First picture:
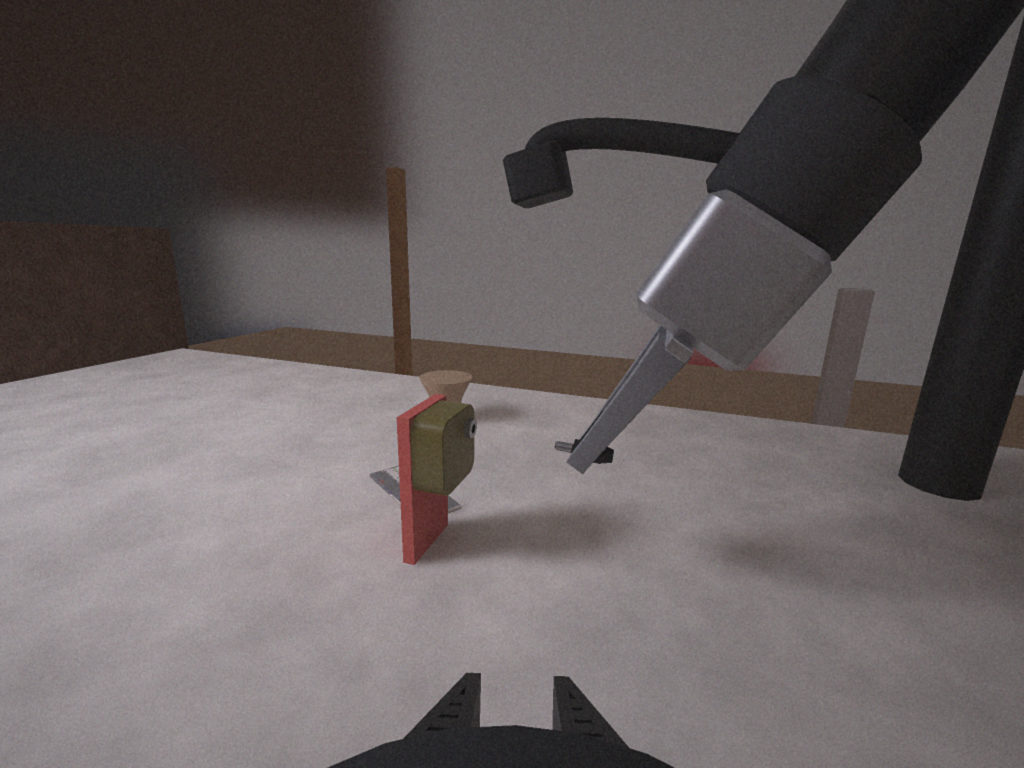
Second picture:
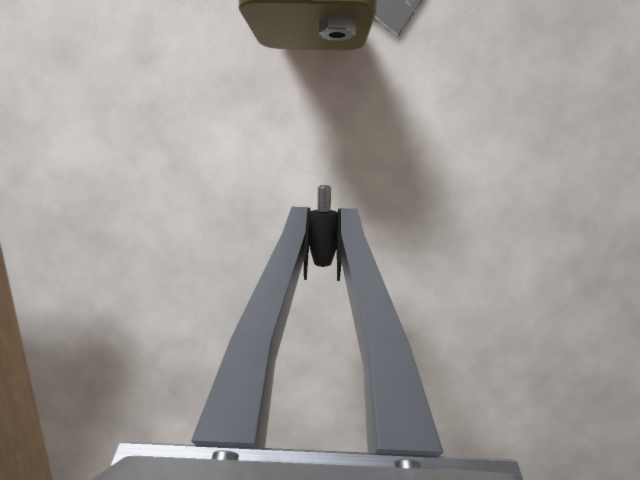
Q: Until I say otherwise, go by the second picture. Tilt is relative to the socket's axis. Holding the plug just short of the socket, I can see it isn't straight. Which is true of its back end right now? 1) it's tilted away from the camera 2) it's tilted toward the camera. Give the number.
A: 1
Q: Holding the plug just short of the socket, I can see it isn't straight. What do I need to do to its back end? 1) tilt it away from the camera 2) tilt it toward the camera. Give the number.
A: 2
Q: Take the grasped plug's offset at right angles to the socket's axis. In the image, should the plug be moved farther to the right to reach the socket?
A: Yes
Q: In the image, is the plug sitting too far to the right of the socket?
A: No
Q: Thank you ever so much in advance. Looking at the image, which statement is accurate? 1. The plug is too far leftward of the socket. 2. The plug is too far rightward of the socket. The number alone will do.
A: 1
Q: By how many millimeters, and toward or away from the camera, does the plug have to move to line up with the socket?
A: 1.6 mm toward the camera.
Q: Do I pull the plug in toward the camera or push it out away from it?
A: Pull it in toward the camera, 1.6 mm.
